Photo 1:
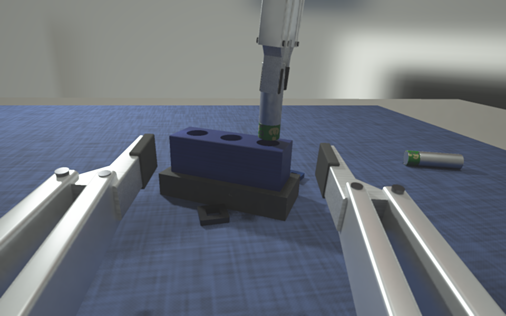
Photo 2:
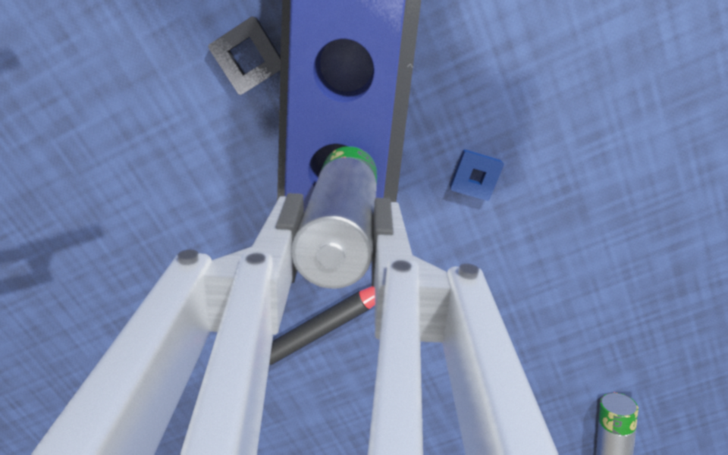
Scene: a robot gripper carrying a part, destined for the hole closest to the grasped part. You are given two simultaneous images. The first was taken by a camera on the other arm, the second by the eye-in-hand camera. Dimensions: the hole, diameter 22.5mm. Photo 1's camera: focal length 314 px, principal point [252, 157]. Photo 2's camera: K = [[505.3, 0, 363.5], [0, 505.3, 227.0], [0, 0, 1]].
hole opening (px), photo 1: [268, 142]
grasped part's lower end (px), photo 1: [268, 137]
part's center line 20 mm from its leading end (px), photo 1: [270, 117]
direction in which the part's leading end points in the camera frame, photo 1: [-0.05, 0.92, 0.38]
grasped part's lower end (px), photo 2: [349, 172]
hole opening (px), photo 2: [336, 171]
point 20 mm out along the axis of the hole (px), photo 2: [333, 187]
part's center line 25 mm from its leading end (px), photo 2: [344, 195]
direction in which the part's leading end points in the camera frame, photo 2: [0.04, -0.40, 0.91]
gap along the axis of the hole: 3.8 mm
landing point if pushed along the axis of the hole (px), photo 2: [350, 170]
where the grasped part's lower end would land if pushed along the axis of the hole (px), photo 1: [268, 141]
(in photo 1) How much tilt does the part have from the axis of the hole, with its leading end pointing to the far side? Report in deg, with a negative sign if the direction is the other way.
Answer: 2
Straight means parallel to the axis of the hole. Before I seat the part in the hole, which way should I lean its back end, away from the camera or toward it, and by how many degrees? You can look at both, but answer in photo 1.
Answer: Away from the camera, by 2 degrees.
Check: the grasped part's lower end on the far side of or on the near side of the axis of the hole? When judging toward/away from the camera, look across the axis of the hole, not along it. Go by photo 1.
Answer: far side
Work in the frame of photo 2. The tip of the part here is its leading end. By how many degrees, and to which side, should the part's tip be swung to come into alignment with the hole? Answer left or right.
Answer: 2 degrees, left
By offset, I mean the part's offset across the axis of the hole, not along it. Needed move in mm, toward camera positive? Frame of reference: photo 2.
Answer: -1.5 mm
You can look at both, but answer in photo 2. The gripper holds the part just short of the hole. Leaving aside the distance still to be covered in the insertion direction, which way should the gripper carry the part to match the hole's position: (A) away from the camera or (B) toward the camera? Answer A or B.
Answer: A
